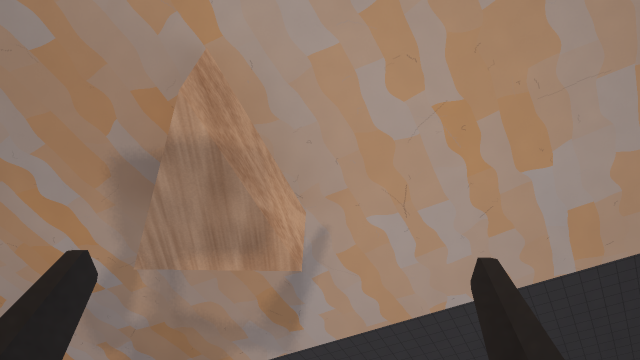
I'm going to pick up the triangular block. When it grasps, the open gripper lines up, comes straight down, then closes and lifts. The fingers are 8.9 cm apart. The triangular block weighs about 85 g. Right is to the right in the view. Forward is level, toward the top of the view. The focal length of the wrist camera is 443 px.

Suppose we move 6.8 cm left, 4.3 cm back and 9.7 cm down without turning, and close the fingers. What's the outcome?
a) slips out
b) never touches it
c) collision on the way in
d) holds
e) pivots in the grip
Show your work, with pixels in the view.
Open fingertips: [67, 170] and [255, 173]
Their height above the table: 1.1 cm
Way in: a finger hits the triangular block at [251, 208].
Answer: c

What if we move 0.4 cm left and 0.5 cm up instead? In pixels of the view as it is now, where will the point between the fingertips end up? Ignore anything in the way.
[261, 281]

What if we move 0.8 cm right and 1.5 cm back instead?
[317, 307]
